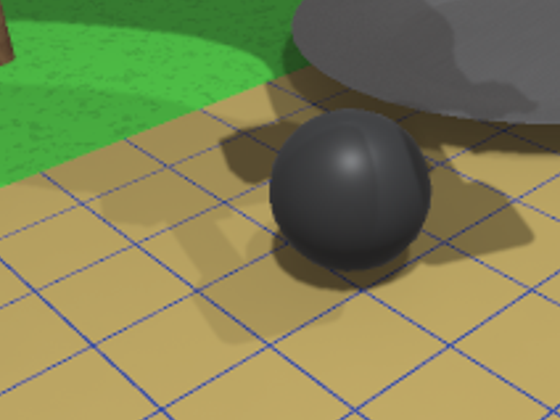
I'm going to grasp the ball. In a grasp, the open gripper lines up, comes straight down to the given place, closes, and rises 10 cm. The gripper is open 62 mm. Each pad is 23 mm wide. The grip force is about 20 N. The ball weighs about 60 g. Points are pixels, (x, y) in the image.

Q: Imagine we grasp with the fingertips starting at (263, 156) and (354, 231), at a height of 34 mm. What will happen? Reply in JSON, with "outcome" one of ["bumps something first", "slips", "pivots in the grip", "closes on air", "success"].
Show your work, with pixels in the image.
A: Way in: clear.
The fingers overlap it by 22 mm from their tips.
Width at the pads: 54 mm
Once gripped, the pads press on it about 15° from head-on.
Weight: about 60 g
Center of mass: (350, 190), 17 mm horizontally from the middle of where it's gripped
The pads can hold that.
Answer: {"outcome": "success"}
